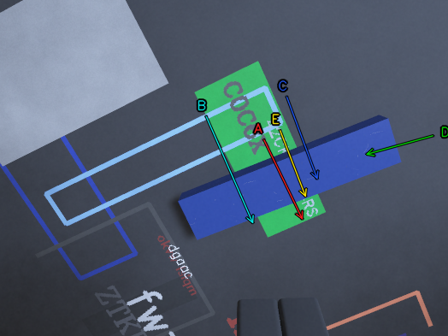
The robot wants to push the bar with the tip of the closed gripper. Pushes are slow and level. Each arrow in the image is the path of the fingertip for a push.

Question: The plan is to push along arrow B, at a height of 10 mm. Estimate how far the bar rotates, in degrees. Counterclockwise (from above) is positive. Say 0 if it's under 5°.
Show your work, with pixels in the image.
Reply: The push goes from (206, 116) to (252, 222).
In the image, it goes mostly down.
The center of mass is at (286, 178).
The push's line passes left of the center of mass.
Pushing down, left of the center of mass, turns it counterclockwise.
Answer: 32
